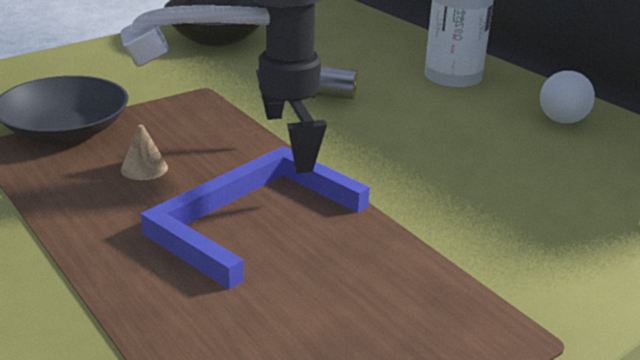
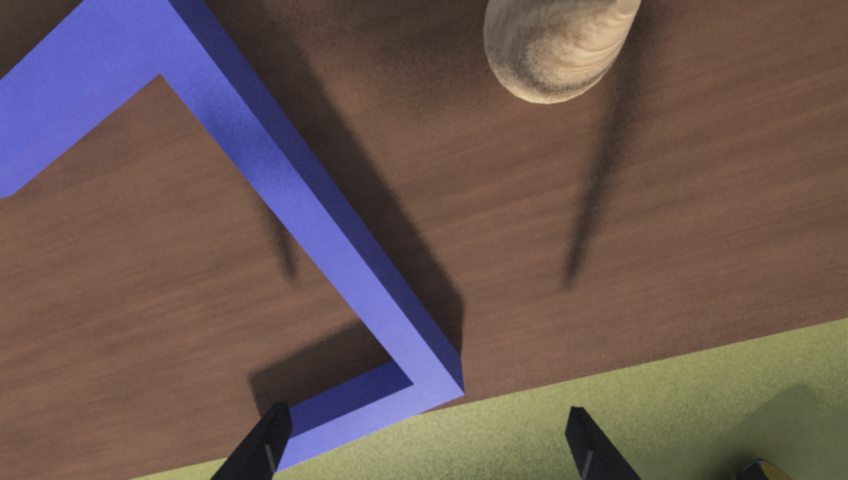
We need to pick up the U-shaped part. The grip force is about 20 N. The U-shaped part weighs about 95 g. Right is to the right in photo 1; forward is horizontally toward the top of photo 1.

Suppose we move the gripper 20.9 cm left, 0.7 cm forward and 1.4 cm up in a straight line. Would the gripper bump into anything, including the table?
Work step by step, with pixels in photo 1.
Path of the gripper's tip: (288, 143) to (64, 120)
Height above the table: 3.0 cm to 4.5 cm
Nothing is in the way.
Answer: No.
